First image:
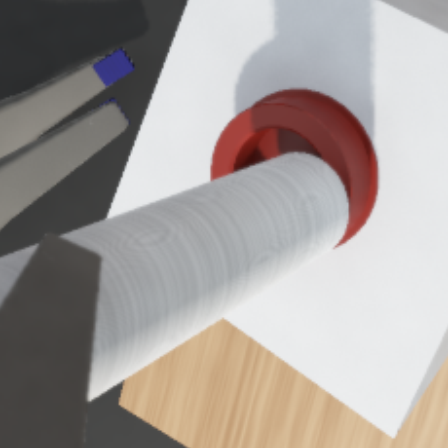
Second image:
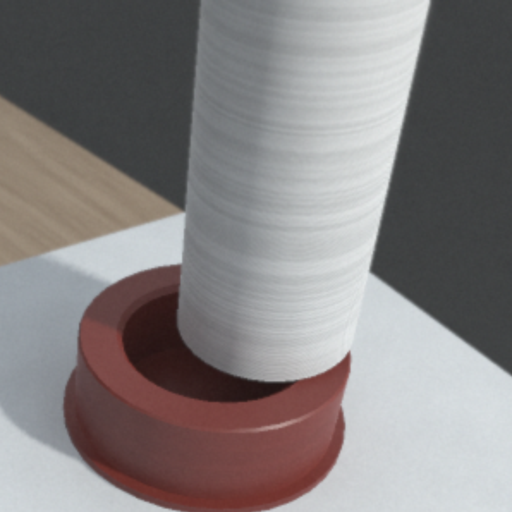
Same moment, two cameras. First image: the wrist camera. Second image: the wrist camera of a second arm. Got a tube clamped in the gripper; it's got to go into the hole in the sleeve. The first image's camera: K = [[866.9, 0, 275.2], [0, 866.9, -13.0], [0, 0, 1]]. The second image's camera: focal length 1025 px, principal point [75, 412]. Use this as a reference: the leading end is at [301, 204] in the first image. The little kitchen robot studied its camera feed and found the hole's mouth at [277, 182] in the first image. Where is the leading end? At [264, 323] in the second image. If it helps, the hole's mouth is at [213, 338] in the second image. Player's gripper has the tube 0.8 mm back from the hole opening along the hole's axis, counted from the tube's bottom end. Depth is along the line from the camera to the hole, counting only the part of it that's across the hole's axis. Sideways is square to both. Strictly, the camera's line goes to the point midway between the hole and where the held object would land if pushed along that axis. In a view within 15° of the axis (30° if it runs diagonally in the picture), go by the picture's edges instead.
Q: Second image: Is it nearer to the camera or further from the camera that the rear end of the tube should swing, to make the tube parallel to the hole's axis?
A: Further
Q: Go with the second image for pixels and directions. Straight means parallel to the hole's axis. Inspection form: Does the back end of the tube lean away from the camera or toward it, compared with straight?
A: The back end leans 2° toward the camera.
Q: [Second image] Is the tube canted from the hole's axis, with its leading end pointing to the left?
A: No
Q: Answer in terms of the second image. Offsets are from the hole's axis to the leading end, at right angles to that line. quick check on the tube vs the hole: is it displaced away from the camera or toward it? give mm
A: away from the camera, 5 mm
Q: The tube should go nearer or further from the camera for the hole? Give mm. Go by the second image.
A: Nearer, 5 mm.
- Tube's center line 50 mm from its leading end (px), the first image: [199, 253]
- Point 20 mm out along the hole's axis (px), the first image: [243, 199]
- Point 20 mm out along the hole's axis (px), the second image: [230, 233]
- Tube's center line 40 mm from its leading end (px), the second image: [298, 96]
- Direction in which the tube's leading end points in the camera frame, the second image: [0.01, 0.73, 0.69]
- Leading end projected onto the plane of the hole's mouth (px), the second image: [264, 327]
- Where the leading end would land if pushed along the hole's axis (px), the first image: [302, 203]
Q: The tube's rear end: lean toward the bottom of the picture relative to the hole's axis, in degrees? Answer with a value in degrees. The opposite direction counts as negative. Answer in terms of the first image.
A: -2
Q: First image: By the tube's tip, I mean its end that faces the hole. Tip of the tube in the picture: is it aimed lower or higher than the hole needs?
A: lower
